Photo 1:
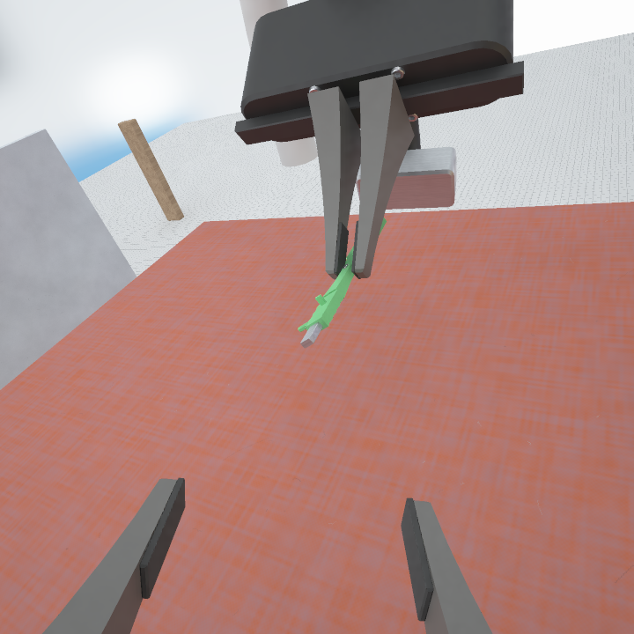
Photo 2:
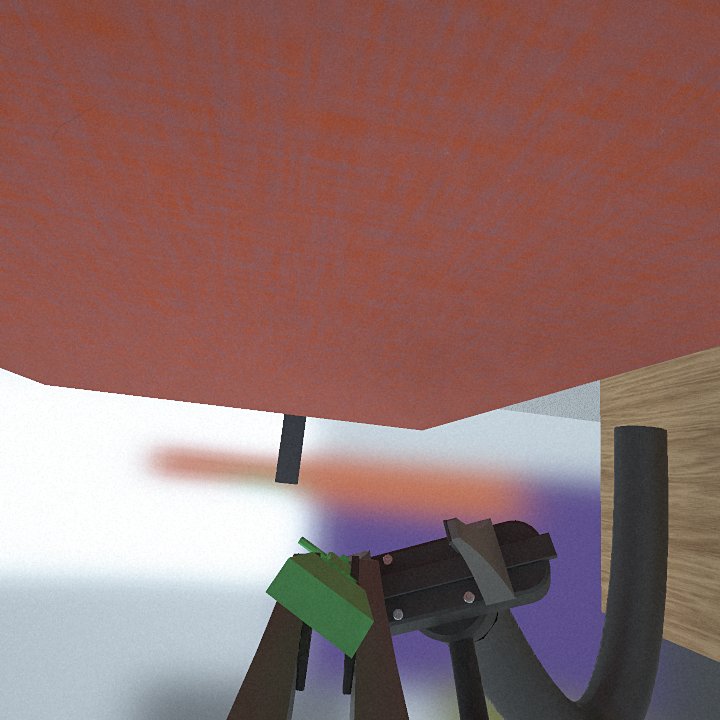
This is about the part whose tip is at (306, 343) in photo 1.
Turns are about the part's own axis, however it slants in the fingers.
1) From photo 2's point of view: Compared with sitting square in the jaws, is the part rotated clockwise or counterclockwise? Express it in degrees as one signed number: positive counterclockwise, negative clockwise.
-29
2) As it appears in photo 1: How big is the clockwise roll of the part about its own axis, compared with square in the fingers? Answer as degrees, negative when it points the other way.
-29
